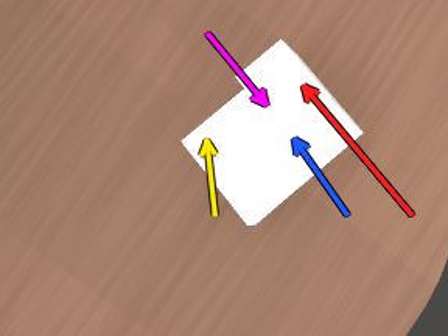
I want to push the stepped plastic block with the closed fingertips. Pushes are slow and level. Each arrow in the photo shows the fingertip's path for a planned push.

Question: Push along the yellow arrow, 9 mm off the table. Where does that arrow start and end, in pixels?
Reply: From (215, 214) to (206, 141)

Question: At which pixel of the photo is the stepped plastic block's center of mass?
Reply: (283, 124)

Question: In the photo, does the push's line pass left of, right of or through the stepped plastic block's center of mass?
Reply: Left of it

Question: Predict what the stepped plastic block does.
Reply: It slides, and turns clockwise by about 25° (seen from above).
